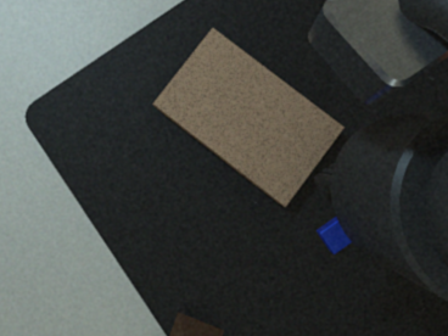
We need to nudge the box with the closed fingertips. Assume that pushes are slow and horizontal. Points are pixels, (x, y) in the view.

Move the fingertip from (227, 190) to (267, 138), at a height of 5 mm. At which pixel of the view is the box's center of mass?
(245, 116)

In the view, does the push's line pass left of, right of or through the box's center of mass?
Right of it

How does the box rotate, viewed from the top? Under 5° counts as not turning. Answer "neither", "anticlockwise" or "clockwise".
anticlockwise
